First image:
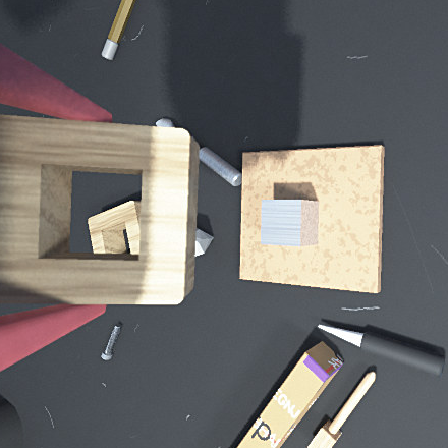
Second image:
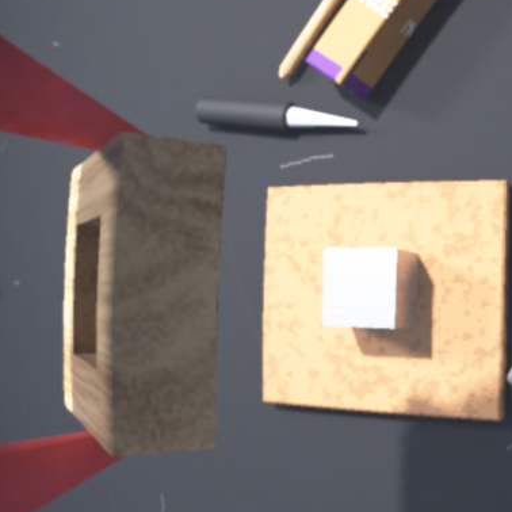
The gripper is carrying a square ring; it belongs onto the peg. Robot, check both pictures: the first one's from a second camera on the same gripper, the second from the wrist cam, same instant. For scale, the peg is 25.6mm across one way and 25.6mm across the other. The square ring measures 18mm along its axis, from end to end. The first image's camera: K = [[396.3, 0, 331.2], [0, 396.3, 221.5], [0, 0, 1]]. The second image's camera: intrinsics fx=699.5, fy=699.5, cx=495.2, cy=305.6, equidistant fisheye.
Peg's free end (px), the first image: (280, 222)
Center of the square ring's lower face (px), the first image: (114, 213)
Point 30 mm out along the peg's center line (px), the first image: (248, 222)
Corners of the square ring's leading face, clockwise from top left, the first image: (29, 128), (199, 140), (193, 292), (24, 290)
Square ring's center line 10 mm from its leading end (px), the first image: (102, 213)
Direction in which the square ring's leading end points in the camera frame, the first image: [-0.17, -0.02, 0.98]
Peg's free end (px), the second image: (358, 287)
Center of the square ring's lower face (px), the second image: (173, 293)
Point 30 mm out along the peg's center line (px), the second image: (317, 285)
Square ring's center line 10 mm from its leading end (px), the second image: (125, 291)
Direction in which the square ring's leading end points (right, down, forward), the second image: [0.72, 0.02, 0.69]
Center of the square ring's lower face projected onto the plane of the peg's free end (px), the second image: (365, 296)
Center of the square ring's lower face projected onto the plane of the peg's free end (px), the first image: (276, 217)

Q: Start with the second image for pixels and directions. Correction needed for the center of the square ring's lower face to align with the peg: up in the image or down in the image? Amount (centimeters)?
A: 0.3 cm up

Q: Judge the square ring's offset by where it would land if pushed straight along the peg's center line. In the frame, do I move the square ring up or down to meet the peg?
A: up

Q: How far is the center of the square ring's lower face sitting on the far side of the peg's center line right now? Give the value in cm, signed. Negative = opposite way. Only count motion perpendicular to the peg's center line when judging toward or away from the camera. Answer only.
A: -0.3

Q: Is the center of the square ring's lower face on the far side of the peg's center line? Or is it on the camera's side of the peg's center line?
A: Camera's side

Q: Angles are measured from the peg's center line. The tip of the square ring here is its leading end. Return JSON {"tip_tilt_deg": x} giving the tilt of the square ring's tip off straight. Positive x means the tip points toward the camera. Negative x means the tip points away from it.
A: {"tip_tilt_deg": 33.9}

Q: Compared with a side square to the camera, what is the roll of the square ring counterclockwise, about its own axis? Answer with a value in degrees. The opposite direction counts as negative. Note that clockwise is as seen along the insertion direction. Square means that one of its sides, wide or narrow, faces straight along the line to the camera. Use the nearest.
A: -1.1

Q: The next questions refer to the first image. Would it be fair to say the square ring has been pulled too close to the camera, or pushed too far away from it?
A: pushed

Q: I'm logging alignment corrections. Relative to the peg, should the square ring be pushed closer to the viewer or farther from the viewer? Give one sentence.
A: It should be pushed closer to the viewer.
